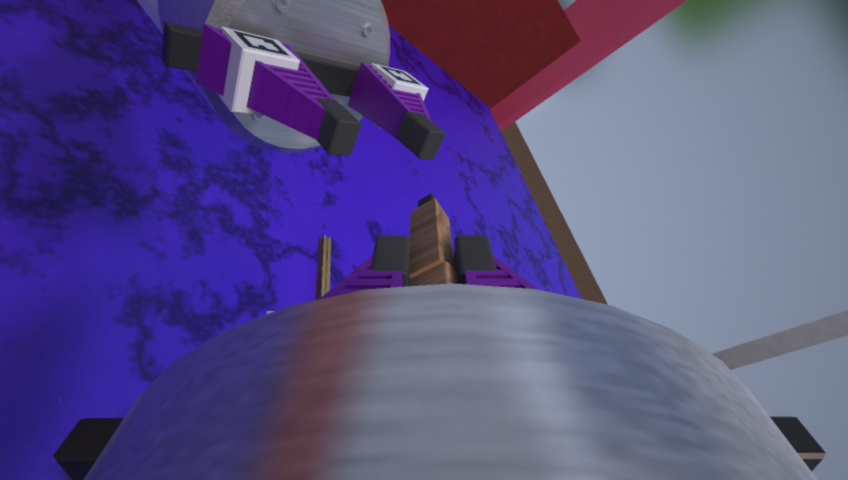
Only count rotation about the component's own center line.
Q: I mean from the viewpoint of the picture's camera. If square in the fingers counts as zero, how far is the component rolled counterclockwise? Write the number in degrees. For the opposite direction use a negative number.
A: +32
